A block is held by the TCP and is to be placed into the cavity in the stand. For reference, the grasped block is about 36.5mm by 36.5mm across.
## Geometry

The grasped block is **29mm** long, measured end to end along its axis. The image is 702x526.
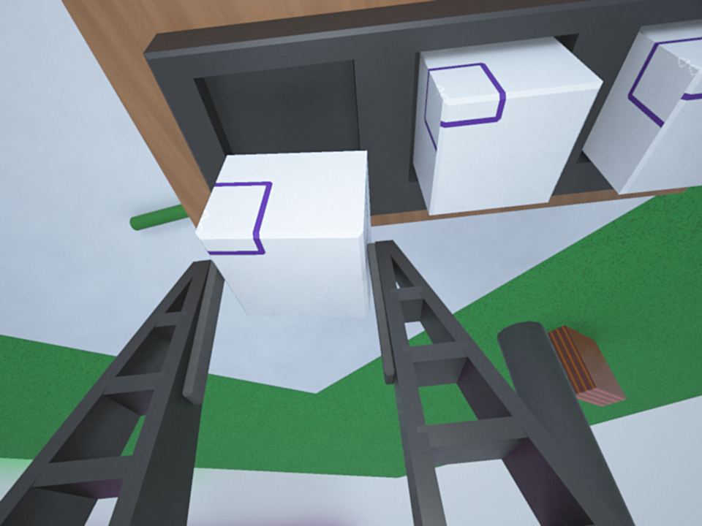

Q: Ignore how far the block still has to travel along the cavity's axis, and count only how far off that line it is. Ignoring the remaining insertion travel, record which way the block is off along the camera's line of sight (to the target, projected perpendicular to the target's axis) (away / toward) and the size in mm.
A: Away, 9.7 mm
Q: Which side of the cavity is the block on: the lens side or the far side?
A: the far side
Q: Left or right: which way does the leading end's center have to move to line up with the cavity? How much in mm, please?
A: 5.9 mm left
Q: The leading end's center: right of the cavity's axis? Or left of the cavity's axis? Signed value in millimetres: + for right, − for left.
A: 5.9
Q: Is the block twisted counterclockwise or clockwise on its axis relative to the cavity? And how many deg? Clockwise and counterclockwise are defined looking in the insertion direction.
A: 0 deg
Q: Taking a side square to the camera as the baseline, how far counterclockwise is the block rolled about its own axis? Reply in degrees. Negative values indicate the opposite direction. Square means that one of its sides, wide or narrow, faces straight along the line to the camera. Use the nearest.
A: 17
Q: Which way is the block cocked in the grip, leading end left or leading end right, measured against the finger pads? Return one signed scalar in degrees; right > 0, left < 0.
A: 8
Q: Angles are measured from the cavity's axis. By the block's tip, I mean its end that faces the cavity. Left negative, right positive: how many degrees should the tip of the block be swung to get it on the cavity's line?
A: -7°
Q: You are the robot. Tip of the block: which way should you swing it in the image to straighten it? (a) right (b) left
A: b
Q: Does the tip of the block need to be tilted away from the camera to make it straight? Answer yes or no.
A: yes
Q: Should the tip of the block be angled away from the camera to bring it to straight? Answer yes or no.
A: yes
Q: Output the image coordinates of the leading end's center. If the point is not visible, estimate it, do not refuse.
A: [308, 202]
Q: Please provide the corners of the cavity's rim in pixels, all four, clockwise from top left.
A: [192, 78], [354, 59], [362, 187], [243, 200]
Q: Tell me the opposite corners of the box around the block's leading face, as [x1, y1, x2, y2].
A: [233, 152, 368, 240]
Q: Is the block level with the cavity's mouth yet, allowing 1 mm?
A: no
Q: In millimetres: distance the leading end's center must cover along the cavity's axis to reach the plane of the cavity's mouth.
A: 16.8 mm
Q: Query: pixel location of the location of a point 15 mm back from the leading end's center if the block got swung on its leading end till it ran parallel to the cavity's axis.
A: [308, 239]
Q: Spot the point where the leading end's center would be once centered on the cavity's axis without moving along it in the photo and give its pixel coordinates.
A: [288, 175]
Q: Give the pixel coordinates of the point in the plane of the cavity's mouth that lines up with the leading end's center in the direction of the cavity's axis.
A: [308, 168]
